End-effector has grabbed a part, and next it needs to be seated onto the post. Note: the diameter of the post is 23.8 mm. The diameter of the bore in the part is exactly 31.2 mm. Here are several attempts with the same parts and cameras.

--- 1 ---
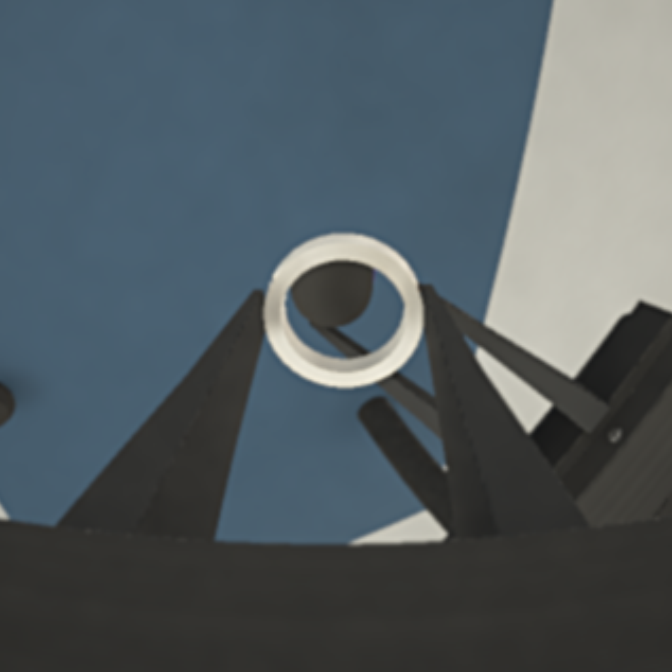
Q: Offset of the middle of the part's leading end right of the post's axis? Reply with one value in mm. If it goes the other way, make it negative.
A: +4.6

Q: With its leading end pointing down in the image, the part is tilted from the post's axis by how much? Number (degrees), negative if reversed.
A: -17.1

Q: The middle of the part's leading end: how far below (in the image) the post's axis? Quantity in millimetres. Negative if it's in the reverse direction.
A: +3.5
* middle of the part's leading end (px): x=344, y=306
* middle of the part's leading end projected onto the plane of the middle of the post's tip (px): x=347, y=299

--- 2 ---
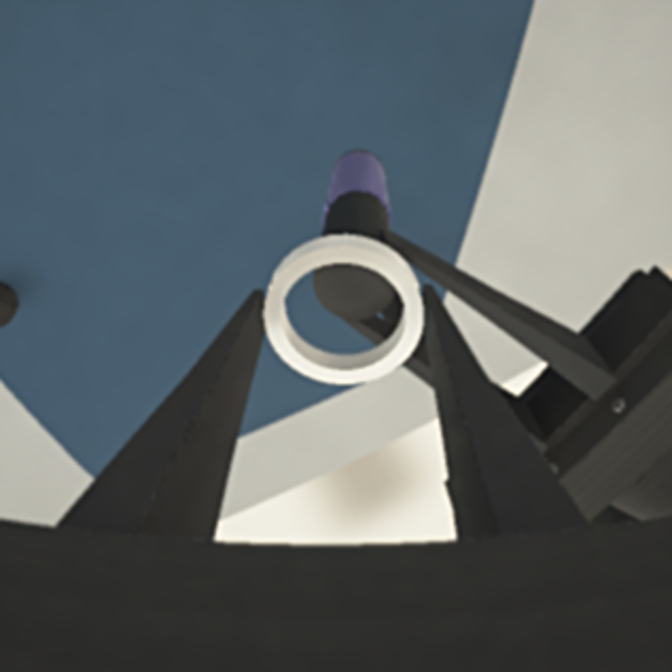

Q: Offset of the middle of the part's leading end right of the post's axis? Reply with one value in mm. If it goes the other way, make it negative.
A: -2.5

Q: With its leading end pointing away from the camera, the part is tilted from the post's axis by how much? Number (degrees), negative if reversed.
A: -4.8

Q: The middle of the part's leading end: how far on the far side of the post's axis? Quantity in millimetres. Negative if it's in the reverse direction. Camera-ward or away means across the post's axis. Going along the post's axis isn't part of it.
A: +0.4
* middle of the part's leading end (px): x=344, y=305
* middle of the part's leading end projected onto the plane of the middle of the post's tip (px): x=345, y=283

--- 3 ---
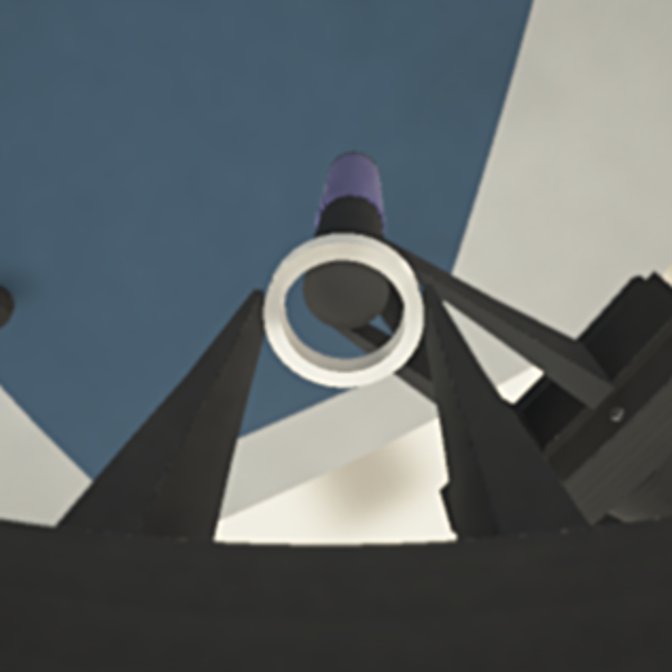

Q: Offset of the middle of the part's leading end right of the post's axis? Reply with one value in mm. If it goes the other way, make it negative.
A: 0.0

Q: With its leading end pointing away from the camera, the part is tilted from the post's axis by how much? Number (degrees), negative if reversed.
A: 0.0

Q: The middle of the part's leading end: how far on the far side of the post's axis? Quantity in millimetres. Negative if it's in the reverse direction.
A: 0.0
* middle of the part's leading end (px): x=344, y=306
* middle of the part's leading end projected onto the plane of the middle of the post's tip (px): x=345, y=290
